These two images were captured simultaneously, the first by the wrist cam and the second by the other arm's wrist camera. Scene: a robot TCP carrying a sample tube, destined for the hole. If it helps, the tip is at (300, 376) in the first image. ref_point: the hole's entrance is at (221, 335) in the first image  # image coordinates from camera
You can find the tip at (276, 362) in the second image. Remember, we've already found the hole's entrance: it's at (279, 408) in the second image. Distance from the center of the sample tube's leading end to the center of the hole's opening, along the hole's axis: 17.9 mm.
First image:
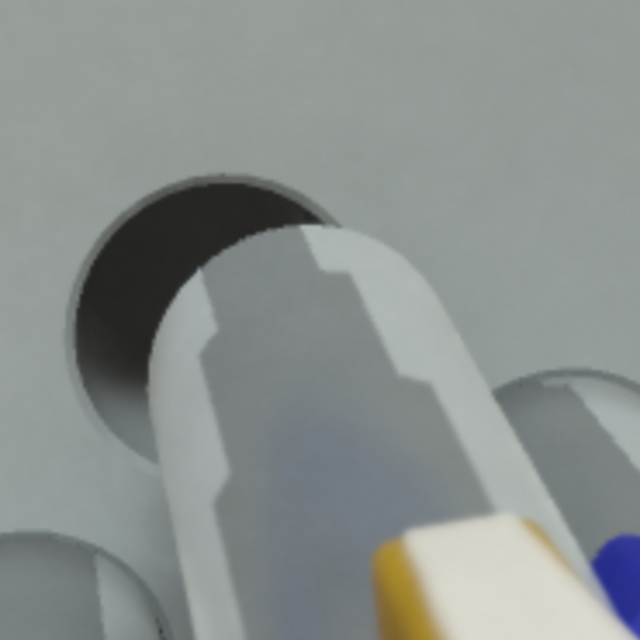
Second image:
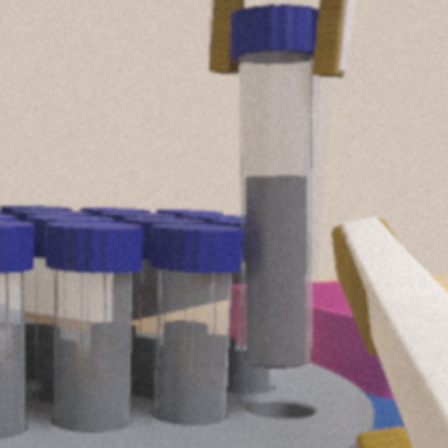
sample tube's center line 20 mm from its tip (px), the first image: (329, 457)
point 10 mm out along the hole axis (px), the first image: (230, 362)
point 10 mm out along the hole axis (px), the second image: (281, 382)
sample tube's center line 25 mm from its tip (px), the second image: (276, 292)
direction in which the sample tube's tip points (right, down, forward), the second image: [0.01, 0.98, 0.18]
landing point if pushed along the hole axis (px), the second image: (273, 411)
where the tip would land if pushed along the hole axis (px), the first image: (278, 328)

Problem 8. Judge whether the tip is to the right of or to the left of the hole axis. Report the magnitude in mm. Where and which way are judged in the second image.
2 mm left

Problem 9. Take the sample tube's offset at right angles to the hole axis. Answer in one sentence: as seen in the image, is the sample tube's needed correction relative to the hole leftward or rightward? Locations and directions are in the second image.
Its needed correction is rightward.

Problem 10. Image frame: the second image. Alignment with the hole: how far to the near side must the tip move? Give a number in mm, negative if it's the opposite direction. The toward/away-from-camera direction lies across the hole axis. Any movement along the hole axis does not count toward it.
-4

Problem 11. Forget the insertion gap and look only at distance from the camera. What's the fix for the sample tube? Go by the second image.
Move it away from the camera.

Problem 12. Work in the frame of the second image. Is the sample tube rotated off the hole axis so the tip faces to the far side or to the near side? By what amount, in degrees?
1.7° to the near side

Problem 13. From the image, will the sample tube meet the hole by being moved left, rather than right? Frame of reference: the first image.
Yes
